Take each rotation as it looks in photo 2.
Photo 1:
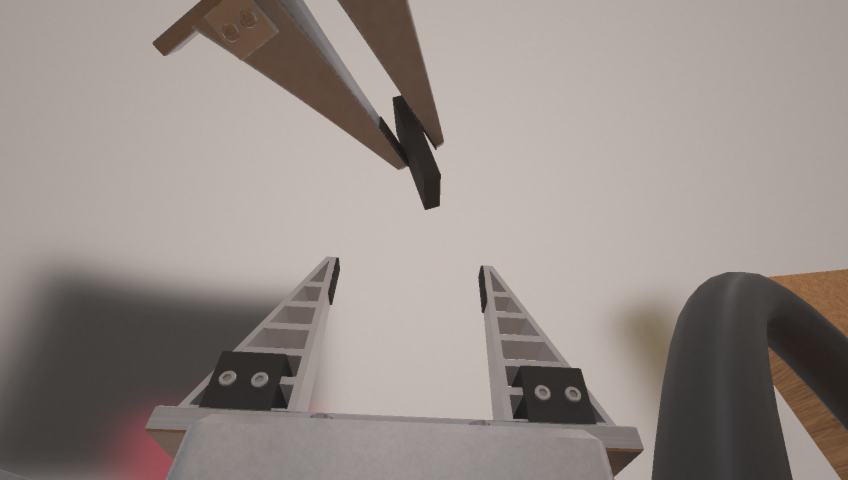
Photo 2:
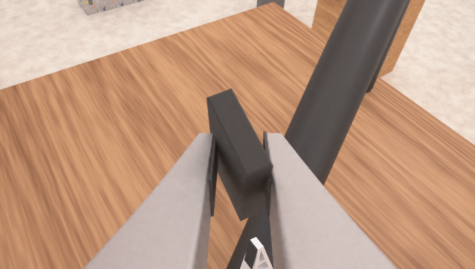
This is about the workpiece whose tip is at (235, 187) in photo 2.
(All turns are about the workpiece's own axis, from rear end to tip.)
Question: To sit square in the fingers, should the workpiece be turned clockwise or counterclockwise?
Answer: Clockwise
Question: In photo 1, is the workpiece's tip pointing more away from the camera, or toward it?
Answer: Toward
